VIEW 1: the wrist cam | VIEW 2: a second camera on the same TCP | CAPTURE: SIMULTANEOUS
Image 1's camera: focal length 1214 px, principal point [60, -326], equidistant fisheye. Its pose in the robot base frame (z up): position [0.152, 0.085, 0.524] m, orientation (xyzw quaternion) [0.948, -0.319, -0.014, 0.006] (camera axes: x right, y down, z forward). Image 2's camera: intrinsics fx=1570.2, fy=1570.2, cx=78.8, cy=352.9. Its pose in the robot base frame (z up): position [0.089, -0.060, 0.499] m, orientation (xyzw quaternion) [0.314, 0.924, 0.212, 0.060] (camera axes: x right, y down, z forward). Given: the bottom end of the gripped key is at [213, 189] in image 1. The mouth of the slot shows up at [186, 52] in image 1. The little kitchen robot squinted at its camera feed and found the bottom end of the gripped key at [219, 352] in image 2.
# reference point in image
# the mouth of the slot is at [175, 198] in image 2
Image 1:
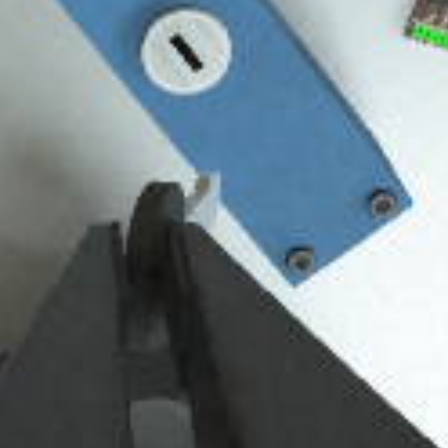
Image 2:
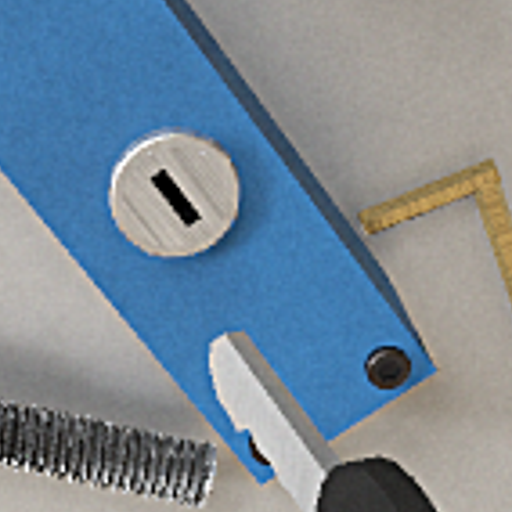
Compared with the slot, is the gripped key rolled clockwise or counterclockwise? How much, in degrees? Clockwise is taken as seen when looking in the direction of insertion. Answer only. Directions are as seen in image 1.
clockwise, 37°

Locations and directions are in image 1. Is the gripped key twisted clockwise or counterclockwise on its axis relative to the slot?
clockwise

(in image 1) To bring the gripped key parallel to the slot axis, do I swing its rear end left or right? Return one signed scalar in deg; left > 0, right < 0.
-14

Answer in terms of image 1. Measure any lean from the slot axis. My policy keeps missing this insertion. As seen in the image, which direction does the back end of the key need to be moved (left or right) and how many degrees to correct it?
Right, 14 degrees

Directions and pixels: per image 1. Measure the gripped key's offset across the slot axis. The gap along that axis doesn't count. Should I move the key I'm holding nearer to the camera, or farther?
I should move it nearer.

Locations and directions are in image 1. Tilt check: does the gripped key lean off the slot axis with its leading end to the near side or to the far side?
far side

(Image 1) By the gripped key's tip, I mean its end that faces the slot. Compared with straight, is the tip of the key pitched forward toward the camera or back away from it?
The tip is pitched back away from the camera.
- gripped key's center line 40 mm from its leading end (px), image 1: [150, 272]
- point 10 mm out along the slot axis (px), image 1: [190, 69]
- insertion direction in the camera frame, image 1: [0.02, -0.02, 1.00]
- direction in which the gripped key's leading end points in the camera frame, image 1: [0.31, 0.14, 0.94]
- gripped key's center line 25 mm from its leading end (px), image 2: [322, 498]
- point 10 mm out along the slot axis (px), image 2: [181, 223]
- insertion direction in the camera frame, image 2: [-0.02, -0.43, 0.90]
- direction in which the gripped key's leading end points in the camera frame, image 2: [-0.31, -0.54, 0.78]
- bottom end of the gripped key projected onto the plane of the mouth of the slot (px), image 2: [176, 175]
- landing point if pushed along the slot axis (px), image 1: [185, 68]

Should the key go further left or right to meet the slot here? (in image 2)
left
